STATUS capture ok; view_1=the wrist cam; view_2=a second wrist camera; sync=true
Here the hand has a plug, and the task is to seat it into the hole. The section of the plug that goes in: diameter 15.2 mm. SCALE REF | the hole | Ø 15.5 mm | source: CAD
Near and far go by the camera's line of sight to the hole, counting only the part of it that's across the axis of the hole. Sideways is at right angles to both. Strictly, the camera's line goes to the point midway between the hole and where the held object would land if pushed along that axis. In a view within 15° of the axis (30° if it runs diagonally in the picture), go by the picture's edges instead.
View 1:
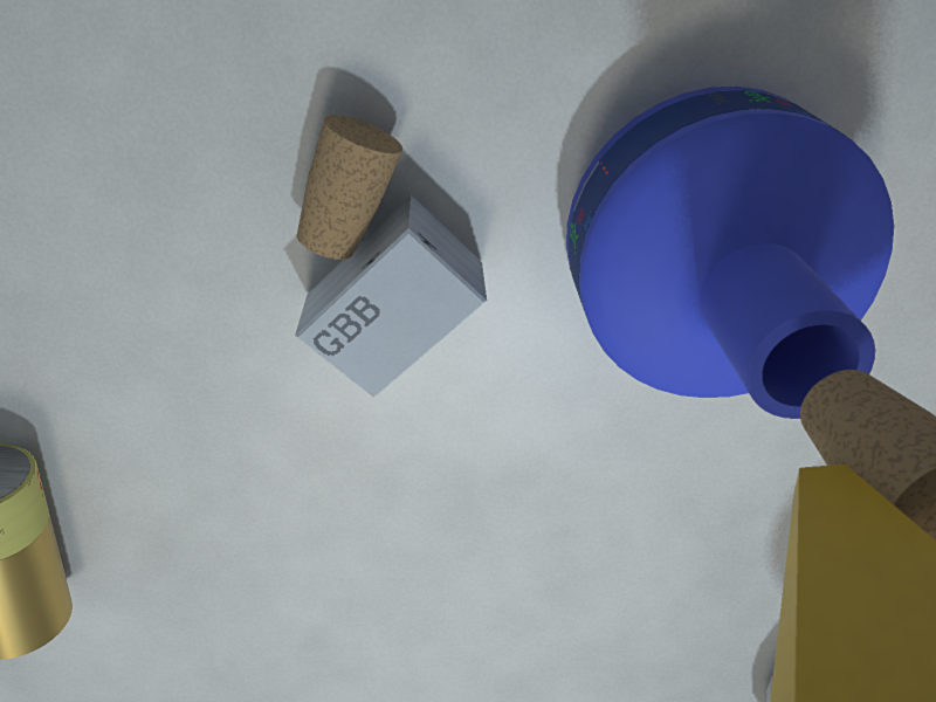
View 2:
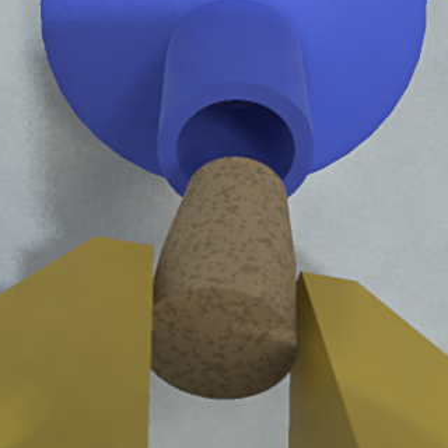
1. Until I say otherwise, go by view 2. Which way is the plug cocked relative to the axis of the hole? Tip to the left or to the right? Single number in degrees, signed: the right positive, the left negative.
5.2

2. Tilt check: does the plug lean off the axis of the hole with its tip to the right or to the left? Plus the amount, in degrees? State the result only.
5.2° right

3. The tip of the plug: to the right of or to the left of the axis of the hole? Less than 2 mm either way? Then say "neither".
neither

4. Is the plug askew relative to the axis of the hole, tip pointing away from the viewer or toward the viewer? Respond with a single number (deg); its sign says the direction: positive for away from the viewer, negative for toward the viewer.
-1.8

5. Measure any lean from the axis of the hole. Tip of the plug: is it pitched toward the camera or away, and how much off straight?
Toward, 1.8°

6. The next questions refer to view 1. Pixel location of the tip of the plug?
[839, 405]

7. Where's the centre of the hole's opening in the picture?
[810, 366]

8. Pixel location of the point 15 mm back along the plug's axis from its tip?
[900, 465]

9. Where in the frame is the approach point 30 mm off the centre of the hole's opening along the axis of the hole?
[906, 492]

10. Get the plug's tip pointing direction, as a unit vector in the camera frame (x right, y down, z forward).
[-0.12, -0.46, 0.88]

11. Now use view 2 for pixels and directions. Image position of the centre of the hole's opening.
[235, 151]

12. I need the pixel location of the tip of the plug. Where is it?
[236, 198]

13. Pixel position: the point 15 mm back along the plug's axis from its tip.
[225, 281]

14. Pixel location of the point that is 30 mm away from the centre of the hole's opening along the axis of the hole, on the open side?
[238, 305]

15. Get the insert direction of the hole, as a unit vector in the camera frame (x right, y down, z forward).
[0.00, -0.60, 0.80]

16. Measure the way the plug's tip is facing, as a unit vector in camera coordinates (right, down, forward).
[0.09, -0.62, 0.78]

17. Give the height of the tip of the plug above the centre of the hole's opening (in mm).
11

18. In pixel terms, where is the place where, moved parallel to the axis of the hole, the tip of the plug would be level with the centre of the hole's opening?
[235, 151]

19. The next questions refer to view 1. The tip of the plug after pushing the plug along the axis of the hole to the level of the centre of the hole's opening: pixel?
[810, 367]
